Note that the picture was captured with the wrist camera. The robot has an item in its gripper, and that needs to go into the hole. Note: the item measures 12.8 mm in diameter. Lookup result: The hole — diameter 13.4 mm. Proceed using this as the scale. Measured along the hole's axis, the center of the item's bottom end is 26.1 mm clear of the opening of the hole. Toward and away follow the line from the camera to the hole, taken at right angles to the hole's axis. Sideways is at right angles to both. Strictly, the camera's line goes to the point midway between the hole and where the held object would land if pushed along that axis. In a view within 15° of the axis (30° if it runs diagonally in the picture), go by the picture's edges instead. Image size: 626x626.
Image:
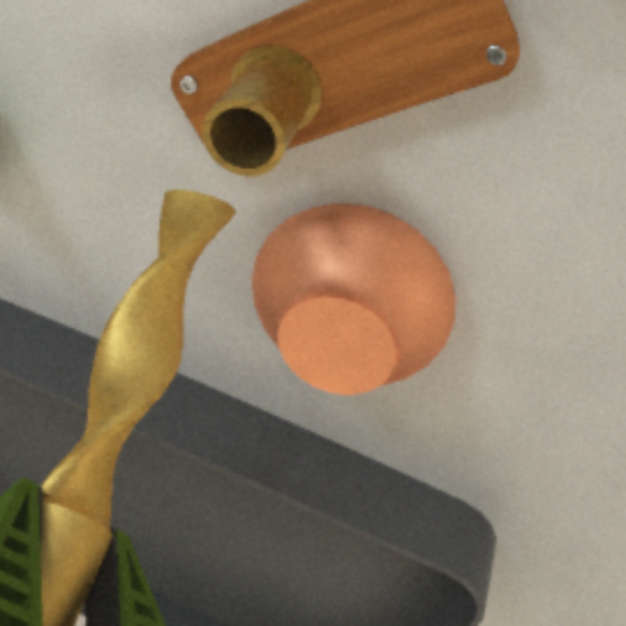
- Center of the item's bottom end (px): (199, 202)
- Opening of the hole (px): (243, 138)
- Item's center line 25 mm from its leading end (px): (150, 325)
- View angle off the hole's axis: 30°
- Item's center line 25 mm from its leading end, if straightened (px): (144, 286)
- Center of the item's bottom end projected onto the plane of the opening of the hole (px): (242, 138)
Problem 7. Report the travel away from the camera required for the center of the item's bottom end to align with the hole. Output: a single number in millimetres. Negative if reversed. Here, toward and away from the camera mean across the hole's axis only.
0
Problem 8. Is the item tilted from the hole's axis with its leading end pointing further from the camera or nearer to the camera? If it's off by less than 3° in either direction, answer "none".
Nearer
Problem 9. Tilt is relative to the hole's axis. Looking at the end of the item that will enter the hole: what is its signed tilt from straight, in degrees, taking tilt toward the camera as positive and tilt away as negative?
18°
